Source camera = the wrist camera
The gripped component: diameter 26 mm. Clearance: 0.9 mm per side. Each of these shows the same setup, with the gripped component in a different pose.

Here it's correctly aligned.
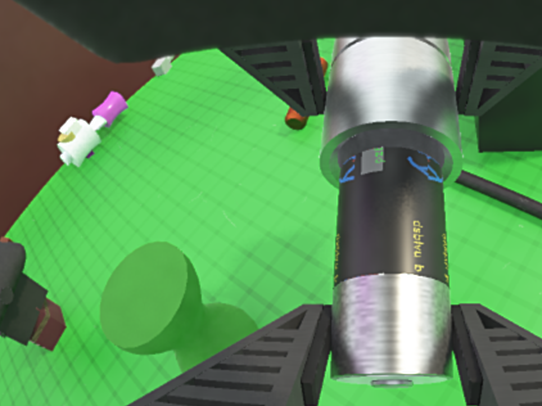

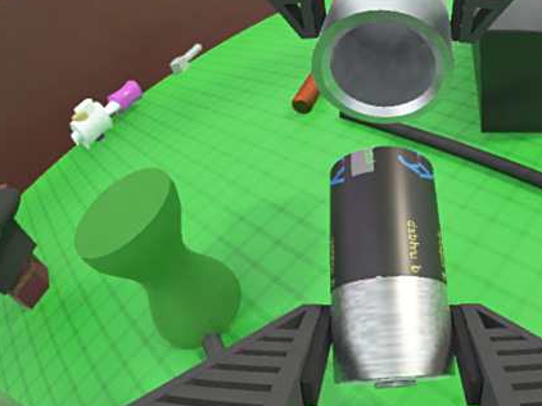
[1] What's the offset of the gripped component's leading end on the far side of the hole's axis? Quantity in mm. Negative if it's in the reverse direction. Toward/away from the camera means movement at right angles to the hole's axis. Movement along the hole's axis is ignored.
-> 15
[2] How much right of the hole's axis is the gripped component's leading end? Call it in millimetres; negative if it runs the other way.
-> 3
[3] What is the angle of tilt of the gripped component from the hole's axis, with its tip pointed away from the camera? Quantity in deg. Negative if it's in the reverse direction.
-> -8.4
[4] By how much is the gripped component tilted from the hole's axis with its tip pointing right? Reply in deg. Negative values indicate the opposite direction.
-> -7.6
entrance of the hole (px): (382, 72)
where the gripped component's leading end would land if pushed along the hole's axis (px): (386, 115)

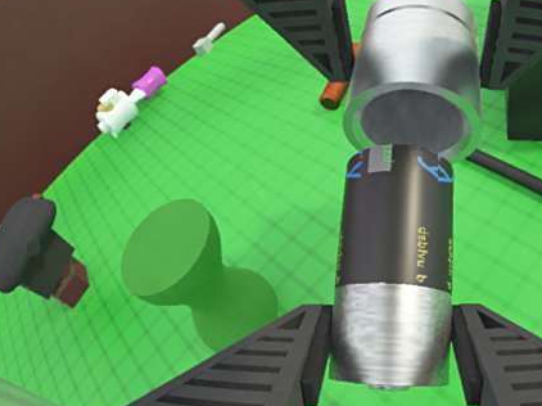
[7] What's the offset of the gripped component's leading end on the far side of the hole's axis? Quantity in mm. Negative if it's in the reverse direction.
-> -2
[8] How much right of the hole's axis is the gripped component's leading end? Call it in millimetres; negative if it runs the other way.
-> -2
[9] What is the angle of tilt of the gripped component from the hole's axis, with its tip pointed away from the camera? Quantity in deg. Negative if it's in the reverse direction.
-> -6.8
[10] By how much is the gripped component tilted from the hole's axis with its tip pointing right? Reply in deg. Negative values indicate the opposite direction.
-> -2.3
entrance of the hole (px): (411, 131)
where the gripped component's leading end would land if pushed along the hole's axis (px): (404, 127)

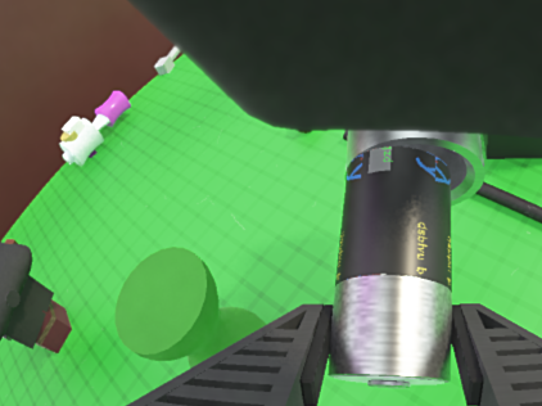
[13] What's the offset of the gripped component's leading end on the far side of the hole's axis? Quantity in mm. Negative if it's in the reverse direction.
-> -5
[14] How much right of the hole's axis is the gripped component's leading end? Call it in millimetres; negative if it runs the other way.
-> -4
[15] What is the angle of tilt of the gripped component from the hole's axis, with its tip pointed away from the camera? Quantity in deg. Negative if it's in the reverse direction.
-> -0.6
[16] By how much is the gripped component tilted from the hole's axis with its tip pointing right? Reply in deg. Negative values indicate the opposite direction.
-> 2.9
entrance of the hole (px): (415, 180)
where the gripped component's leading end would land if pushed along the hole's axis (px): (398, 170)

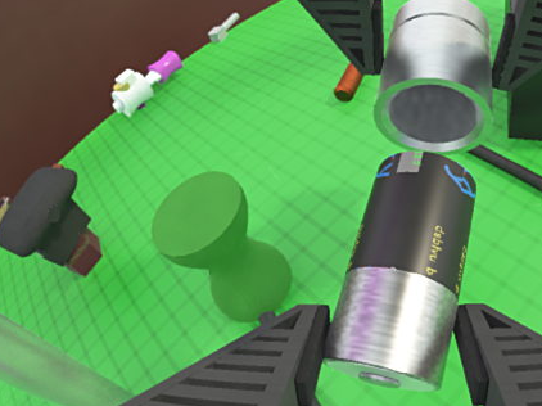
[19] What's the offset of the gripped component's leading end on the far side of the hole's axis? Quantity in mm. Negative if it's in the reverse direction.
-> -8
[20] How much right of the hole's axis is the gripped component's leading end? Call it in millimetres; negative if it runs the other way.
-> 0
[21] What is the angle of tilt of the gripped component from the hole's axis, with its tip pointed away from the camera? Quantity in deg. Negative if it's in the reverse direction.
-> 3.2
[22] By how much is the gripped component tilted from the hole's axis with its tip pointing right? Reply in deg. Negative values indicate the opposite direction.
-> 6.0
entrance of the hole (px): (432, 120)
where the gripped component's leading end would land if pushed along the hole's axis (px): (434, 104)

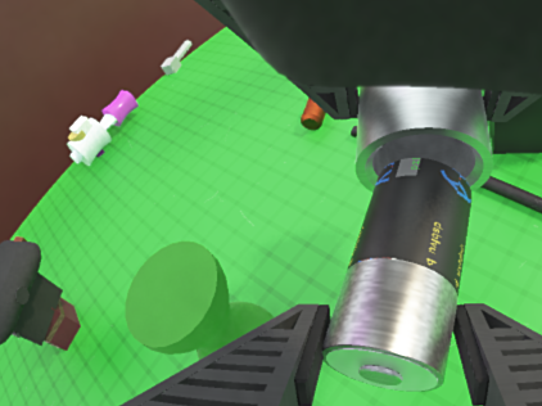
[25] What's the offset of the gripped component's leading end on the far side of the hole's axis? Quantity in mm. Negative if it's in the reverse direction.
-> 3
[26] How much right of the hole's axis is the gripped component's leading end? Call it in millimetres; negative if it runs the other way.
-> 0
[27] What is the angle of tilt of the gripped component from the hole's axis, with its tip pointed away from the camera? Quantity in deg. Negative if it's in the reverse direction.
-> 13.3
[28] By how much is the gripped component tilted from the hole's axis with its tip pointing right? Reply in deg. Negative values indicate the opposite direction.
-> 11.4
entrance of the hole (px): (424, 170)
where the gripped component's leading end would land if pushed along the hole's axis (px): (423, 177)

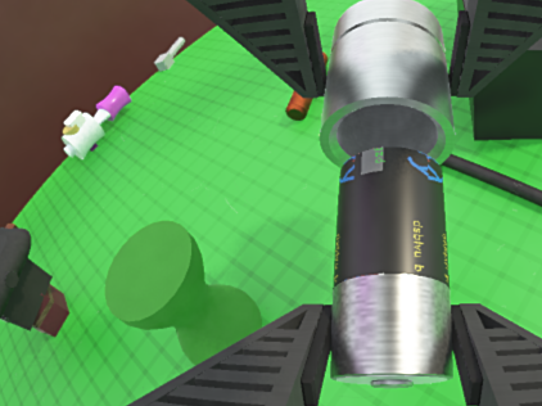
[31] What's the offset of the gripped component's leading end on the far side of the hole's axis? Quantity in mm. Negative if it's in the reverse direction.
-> -2
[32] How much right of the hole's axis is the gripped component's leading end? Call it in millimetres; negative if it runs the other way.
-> 1
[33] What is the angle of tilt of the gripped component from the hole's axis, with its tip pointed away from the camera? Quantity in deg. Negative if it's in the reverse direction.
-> 0.0
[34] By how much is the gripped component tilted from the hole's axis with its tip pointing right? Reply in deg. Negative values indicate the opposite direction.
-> 0.0
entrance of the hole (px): (387, 143)
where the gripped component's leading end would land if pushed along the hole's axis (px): (391, 139)

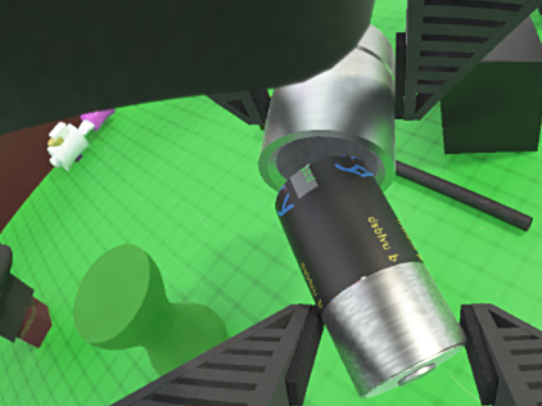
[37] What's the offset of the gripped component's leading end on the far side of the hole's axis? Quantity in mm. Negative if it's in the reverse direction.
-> -3
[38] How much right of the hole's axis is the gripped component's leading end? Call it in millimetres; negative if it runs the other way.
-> 0
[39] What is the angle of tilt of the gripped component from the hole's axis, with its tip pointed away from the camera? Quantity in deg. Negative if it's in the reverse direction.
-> 7.0
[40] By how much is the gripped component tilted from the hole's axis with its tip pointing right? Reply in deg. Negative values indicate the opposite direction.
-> -25.7
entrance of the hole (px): (326, 173)
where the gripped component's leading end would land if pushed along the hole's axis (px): (325, 167)
